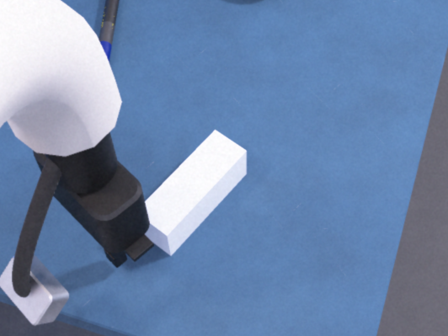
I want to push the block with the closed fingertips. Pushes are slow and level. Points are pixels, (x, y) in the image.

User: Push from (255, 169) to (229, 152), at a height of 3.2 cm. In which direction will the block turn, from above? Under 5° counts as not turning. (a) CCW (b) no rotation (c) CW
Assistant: a
